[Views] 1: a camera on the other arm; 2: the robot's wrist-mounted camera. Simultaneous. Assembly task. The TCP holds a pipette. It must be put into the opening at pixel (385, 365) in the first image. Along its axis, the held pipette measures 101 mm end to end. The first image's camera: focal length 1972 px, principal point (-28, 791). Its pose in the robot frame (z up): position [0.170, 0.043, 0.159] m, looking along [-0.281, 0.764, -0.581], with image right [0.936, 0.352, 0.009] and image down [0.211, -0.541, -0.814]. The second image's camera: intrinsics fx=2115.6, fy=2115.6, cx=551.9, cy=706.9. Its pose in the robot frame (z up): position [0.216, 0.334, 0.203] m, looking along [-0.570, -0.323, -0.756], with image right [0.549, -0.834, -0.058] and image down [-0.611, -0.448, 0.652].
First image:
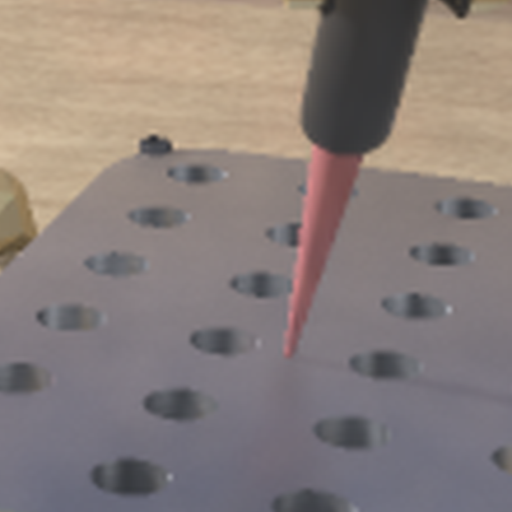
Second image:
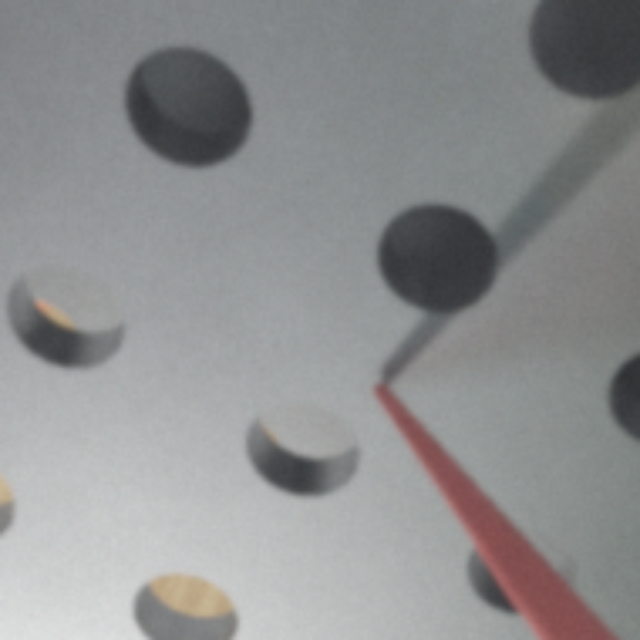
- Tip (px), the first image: (288, 353)
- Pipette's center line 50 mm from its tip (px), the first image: (346, 118)
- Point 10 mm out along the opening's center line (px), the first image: (395, 295)
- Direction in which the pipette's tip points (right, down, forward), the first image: [0.02, 0.33, 0.94]
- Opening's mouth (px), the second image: (437, 259)
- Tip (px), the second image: (379, 388)
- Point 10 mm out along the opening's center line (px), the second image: (425, 322)
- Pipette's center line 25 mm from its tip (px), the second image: (525, 574)
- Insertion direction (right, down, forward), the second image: [0.06, -0.65, 0.76]
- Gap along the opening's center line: 0.5 mm
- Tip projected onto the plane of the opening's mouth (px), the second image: (380, 385)
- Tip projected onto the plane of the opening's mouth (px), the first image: (288, 357)
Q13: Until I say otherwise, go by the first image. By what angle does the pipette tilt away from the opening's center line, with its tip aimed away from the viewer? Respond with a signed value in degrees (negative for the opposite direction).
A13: 35
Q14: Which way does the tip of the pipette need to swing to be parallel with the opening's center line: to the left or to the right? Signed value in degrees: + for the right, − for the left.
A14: 5
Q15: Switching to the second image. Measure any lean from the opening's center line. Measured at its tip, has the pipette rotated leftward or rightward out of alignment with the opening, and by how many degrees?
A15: Leftward, 35°
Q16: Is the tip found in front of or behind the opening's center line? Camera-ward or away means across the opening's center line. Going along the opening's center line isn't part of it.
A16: Behind
